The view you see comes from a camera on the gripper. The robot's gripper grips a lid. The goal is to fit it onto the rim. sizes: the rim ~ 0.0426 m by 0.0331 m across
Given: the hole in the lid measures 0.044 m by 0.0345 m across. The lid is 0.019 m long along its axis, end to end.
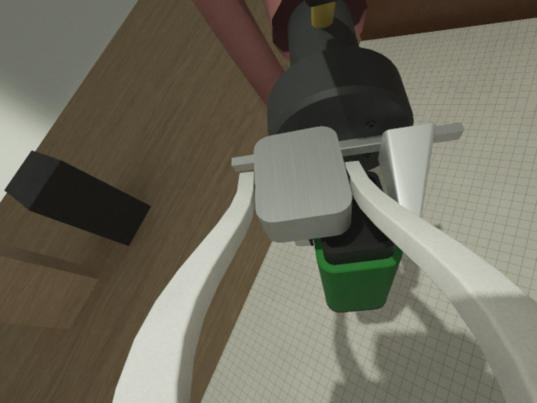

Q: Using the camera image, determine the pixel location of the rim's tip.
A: (351, 209)

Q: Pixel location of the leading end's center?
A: (303, 194)

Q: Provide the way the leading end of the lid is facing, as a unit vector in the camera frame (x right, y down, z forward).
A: [0.20, 0.55, 0.81]

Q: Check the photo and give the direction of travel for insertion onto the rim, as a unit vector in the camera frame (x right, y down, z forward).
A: [0.22, 0.54, 0.81]

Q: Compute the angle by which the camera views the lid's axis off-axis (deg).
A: 35°

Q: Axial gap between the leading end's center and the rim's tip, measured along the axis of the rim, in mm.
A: 7.5 mm

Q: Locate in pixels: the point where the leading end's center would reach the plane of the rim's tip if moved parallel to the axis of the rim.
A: (304, 203)

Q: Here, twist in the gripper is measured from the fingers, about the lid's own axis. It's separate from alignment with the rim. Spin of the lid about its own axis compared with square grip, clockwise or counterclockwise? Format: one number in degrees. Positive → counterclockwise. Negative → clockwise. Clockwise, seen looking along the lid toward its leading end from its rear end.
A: 0

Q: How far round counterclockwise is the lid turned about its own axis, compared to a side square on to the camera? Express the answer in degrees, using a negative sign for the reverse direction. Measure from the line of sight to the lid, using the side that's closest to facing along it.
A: -2

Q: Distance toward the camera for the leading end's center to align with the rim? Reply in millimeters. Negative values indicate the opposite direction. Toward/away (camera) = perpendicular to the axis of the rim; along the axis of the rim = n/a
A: 6.7

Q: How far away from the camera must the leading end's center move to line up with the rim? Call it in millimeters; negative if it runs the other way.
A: -6.7

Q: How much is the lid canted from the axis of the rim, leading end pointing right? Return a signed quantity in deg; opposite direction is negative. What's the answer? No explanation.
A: -1

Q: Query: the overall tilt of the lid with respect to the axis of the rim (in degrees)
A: 1°
